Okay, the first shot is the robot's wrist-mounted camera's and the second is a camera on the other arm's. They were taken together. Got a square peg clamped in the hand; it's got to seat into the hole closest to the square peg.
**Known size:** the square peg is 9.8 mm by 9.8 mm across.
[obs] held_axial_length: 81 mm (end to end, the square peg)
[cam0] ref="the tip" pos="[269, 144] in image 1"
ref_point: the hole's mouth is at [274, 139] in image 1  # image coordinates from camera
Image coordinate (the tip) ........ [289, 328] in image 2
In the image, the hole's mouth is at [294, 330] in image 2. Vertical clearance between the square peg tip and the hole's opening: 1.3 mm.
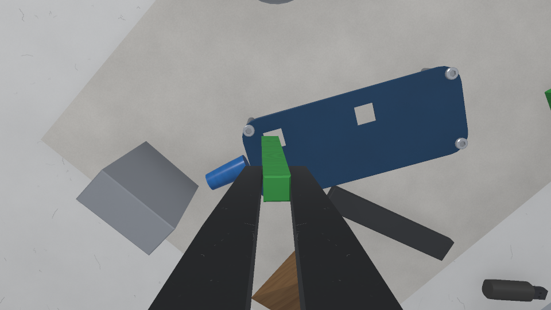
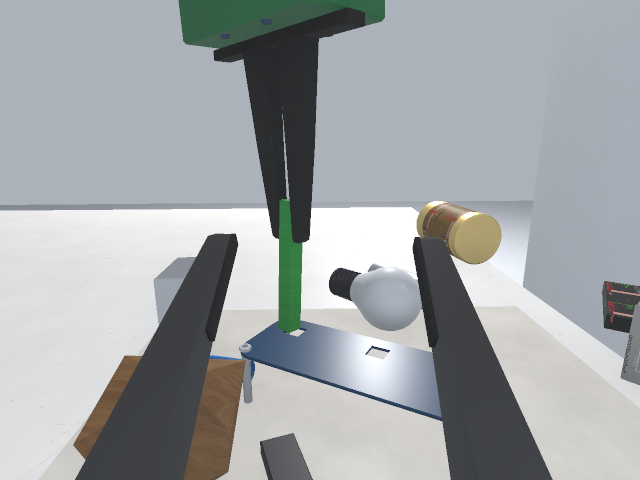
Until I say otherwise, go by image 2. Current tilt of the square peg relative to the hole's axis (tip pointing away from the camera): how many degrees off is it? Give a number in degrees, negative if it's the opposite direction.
0
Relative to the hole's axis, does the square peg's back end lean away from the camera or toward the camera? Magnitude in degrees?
0°
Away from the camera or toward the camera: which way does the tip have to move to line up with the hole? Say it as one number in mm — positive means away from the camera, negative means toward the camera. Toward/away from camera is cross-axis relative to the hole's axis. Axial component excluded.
-1
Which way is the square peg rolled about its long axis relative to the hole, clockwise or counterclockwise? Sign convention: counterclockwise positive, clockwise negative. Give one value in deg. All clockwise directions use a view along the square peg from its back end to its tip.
-16
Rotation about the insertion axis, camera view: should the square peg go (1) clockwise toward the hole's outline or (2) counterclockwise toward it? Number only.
2
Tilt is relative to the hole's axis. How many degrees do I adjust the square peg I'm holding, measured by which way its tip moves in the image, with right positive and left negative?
2°
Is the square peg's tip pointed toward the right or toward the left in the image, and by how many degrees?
Toward the left, 2°
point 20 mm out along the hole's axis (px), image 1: [275, 147]
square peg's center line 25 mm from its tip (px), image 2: [289, 291]
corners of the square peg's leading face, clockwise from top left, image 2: [279, 328], [289, 324], [298, 329], [288, 333]
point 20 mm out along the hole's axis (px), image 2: [294, 301]
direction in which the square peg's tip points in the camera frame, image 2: [-0.03, 0.97, 0.24]
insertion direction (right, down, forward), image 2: [0.00, 0.97, 0.25]
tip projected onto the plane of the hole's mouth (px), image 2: [289, 330]
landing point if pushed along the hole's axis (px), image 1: [269, 143]
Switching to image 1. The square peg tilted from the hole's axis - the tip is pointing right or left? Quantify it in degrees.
1° left
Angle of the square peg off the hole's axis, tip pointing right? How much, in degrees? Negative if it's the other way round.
-1
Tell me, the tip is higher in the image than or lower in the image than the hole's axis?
lower
